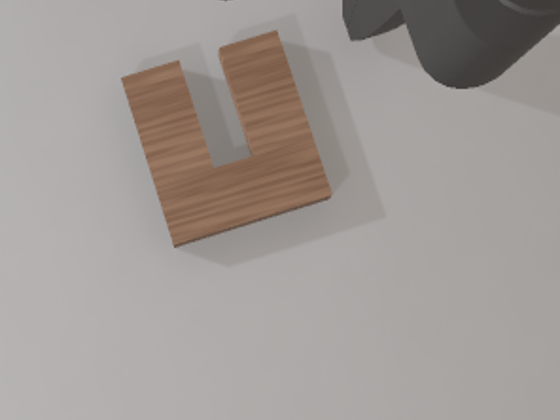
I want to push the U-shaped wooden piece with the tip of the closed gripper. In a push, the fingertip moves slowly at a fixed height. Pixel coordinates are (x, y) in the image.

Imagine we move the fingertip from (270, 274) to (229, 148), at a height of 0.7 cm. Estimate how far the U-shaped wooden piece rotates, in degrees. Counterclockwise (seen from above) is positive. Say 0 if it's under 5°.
0
